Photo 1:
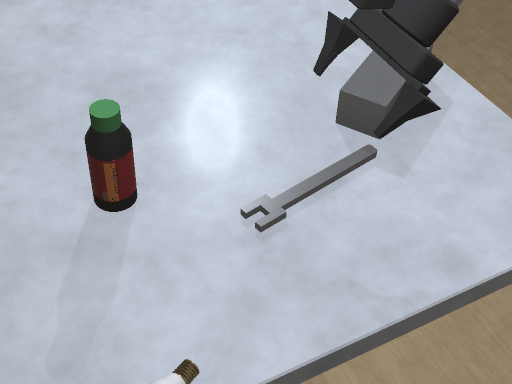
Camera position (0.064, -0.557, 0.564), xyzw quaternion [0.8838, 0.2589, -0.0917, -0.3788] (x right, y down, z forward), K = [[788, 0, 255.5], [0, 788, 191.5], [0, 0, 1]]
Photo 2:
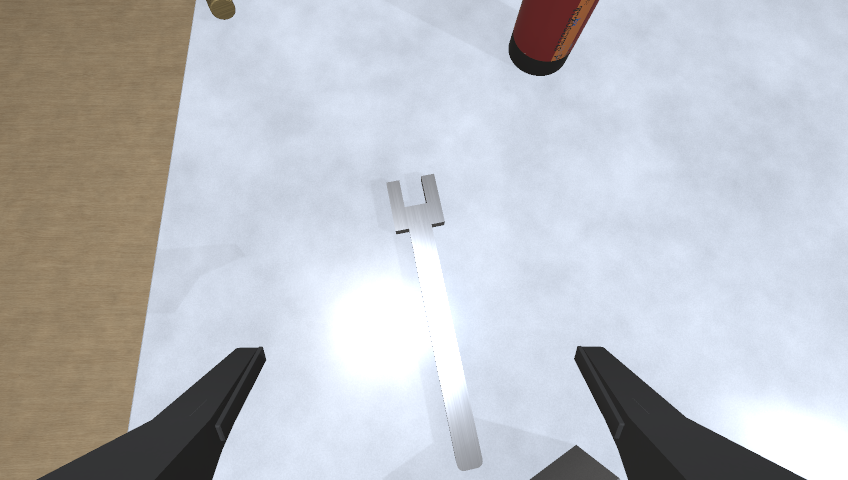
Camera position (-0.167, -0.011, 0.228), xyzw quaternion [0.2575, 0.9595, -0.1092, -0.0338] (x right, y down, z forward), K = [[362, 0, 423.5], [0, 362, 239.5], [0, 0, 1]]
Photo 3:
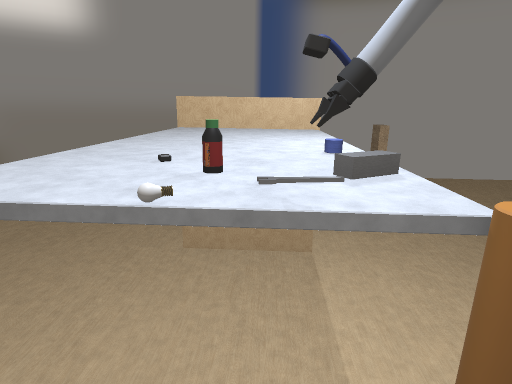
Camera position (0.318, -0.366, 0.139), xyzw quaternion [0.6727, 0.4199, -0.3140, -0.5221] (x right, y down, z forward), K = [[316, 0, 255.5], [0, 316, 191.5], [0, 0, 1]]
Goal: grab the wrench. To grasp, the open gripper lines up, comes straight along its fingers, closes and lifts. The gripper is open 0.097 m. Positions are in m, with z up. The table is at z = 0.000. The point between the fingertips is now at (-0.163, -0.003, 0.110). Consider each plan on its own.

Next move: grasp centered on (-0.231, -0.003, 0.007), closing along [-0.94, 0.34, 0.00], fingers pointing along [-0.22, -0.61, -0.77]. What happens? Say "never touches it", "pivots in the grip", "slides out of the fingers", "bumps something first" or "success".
bumps something first

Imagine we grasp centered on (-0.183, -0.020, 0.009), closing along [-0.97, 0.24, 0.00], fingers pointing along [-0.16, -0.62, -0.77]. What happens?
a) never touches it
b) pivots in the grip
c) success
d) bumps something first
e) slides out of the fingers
c

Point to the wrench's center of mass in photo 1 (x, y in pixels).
(309, 186)

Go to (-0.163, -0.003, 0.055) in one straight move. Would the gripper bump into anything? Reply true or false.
false

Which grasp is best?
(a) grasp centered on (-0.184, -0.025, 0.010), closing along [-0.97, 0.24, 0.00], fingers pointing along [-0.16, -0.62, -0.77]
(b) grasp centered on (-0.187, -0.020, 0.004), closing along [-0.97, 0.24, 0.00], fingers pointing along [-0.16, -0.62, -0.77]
(b)

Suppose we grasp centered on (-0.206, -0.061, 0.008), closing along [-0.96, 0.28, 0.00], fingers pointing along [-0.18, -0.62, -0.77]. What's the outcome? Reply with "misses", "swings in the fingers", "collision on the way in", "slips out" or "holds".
holds

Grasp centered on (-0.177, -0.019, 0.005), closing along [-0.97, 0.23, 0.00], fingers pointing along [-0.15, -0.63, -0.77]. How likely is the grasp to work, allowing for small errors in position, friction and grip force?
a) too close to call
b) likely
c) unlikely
b
